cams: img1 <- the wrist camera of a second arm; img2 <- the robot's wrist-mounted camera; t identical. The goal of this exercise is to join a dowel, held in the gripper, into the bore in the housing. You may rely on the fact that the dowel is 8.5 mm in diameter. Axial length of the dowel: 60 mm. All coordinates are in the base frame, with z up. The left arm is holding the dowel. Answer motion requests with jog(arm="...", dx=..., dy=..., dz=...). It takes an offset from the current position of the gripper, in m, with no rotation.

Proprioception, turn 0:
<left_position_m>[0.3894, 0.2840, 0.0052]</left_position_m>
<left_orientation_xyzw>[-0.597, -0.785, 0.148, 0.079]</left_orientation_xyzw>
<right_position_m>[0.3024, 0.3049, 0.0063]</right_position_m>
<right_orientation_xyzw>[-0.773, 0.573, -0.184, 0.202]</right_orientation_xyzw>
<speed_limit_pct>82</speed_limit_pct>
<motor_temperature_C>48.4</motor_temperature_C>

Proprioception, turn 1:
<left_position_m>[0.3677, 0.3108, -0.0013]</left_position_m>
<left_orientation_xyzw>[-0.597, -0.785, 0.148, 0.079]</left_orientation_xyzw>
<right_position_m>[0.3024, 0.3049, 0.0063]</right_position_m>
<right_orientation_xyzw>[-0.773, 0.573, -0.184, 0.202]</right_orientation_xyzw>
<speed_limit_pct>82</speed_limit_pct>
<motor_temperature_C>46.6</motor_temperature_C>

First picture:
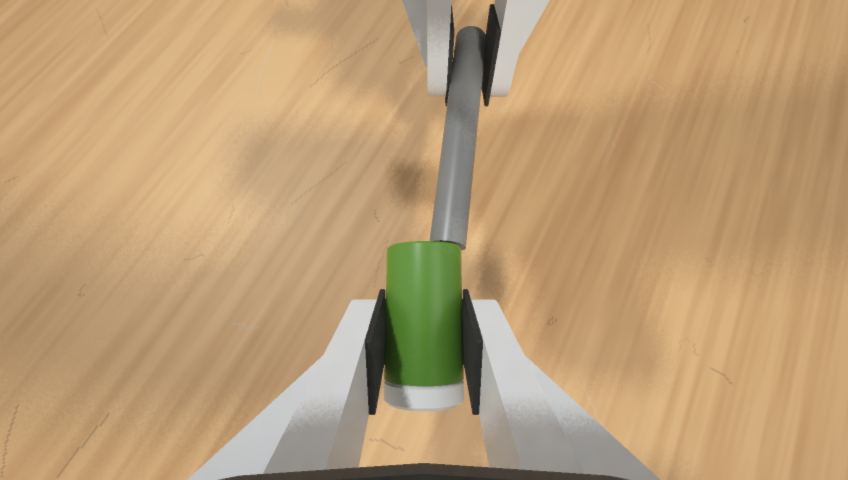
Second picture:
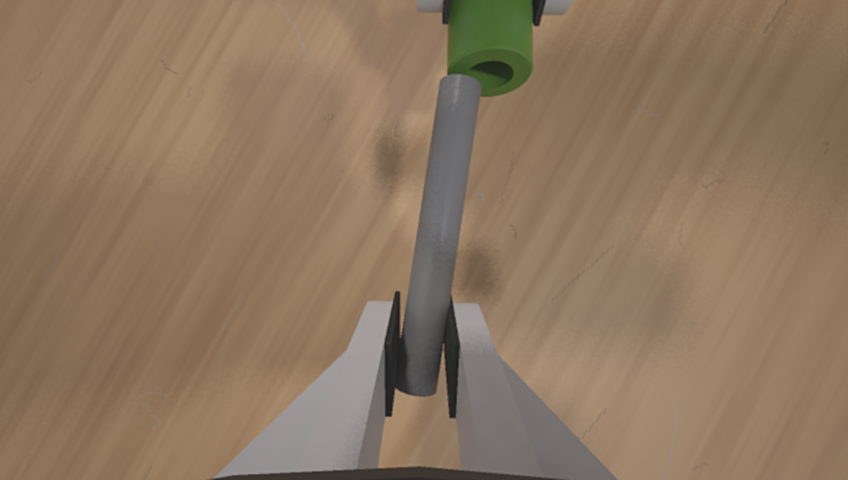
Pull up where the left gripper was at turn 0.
[0.3894, 0.2840, 0.0052]
